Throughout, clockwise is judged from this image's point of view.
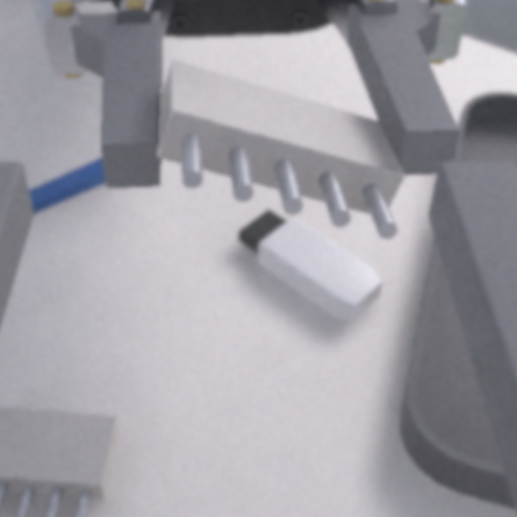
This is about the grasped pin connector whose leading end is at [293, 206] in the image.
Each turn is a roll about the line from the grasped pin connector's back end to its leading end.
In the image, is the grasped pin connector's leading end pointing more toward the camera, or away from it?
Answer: toward

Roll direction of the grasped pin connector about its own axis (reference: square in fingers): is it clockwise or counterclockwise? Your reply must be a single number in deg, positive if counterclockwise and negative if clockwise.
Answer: -20
